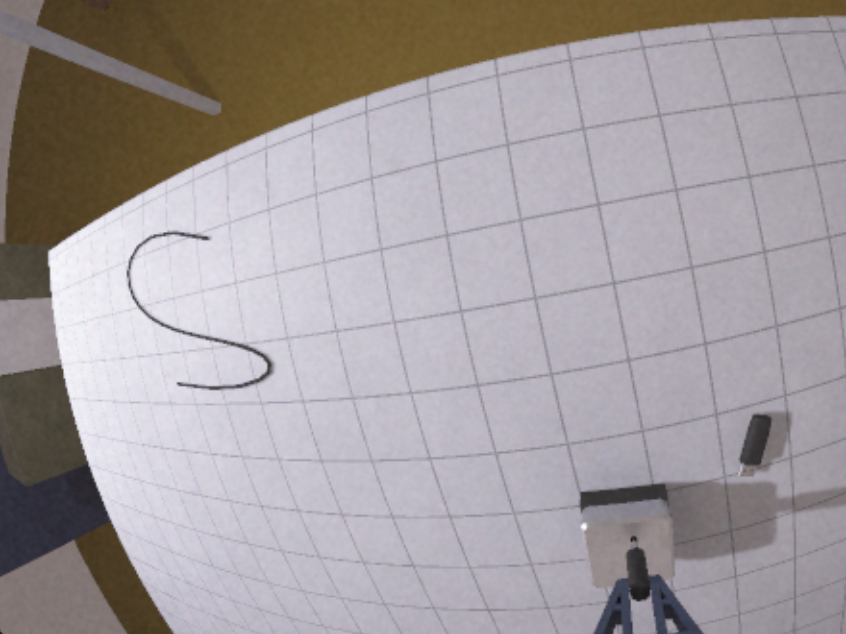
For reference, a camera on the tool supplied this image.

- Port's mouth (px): (634, 543)
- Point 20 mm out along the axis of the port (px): (637, 572)
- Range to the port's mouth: 20.5 cm
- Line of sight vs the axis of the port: 37°
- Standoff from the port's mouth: 5.8 mm
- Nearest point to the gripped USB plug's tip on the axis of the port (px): (635, 551)
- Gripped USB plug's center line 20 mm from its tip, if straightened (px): (638, 578)
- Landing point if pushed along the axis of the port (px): (633, 540)

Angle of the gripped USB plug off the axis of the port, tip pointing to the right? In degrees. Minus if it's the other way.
0

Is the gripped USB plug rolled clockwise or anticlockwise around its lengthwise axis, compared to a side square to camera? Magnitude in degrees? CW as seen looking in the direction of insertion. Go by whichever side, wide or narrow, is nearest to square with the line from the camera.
Unclear from this view: probably between 24° clockwise and 7° anticlockwise. I'd look again from closer, or from another side.

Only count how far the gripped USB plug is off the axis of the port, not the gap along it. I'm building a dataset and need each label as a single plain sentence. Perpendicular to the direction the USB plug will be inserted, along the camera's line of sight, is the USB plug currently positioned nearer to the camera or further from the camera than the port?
It is positioned nearer to the camera.

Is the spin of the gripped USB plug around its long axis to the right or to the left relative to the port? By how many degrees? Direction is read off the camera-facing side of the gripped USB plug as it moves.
Unclear from this view: probably between 6° left and 25° right. I'd look again from closer, or from another side.

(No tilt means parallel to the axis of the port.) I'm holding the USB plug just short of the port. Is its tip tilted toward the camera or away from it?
Away from the camera.

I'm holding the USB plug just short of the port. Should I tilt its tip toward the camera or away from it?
Toward the camera.
